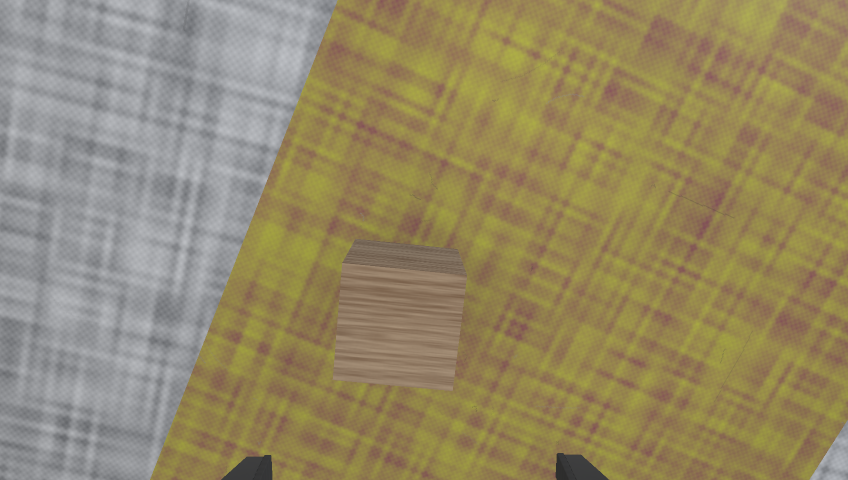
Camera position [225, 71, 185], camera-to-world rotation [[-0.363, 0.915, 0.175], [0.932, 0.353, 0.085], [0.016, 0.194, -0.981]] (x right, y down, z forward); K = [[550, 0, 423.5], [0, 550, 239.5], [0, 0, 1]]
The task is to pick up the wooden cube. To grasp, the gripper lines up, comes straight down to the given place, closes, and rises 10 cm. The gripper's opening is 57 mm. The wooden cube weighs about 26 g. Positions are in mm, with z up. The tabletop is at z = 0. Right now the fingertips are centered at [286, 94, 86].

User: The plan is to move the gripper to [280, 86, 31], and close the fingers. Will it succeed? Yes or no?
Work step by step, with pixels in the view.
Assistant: Open fingertips: [299, 328] and [492, 328]
Their height above the table: 31 mm
Way in: clear.
The fingers overlap it by 5 mm from their tips.
Width at the pads: 35 mm
Once gripped, the pads press on it about 5° from head-on.
Weight: about 26 g
Center of mass: [400, 309], 2 mm horizontally from the middle of where it's gripped
The pads can hold that.
Answer: Yes
